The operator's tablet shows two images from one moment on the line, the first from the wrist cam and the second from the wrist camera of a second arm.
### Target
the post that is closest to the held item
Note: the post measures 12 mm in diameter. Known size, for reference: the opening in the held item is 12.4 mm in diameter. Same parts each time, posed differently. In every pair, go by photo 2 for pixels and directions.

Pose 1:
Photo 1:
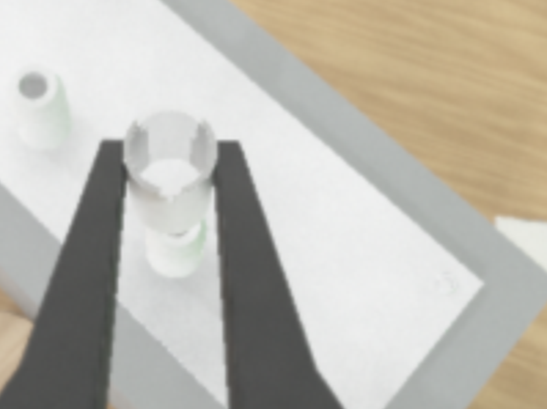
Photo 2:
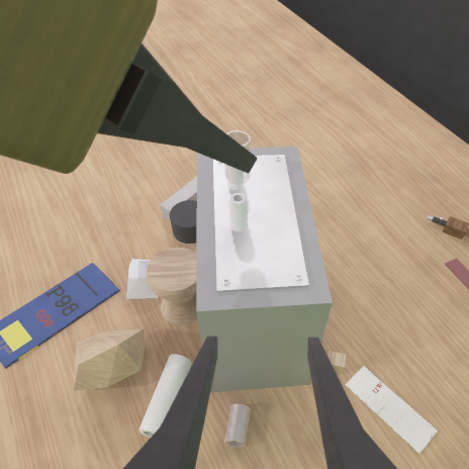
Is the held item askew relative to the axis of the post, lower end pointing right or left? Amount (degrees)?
Left, 0.1°
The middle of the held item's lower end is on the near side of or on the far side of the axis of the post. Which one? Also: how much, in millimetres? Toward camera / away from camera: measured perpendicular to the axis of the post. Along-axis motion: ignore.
Far side, 1.8 mm

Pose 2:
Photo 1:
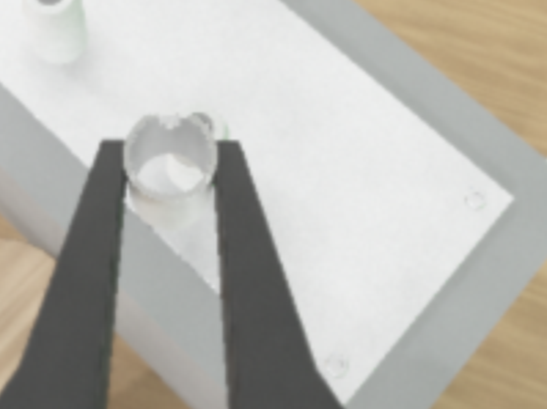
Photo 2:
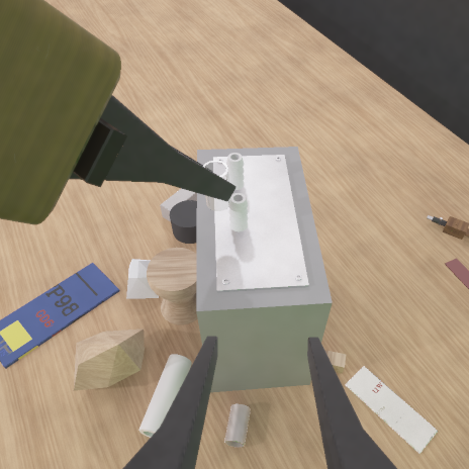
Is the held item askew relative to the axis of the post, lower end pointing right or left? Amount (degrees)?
Right, 1.7°
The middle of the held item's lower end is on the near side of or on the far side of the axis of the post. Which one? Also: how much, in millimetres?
Near side, 4.1 mm
